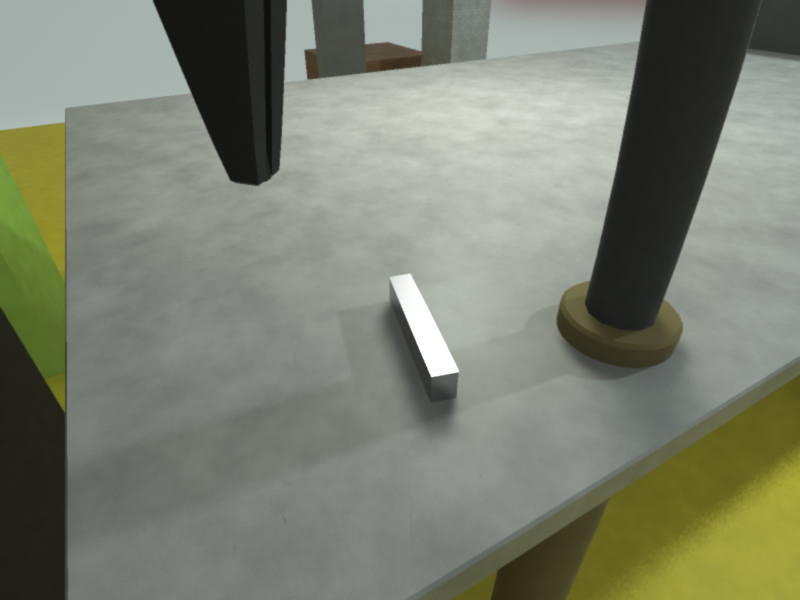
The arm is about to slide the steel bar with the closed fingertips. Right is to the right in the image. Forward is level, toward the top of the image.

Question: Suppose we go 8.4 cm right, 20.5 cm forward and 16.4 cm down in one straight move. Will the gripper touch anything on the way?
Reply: No.
